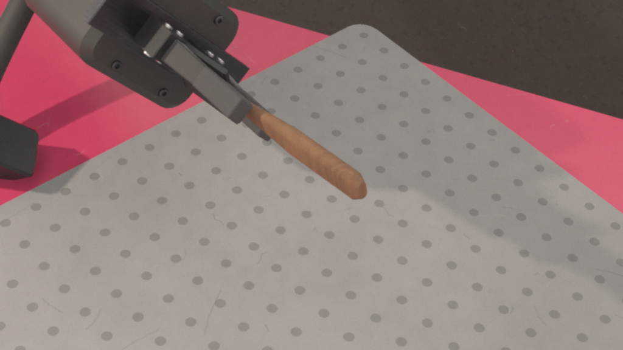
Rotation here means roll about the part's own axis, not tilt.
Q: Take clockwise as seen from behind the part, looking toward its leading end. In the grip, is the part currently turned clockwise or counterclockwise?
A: Counterclockwise
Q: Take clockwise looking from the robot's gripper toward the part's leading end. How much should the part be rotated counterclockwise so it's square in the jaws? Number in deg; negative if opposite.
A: -31
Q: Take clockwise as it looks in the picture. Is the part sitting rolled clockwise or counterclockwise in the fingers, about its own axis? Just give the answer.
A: Clockwise
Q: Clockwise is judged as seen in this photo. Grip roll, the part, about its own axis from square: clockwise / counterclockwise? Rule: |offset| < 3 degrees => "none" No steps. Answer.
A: Clockwise
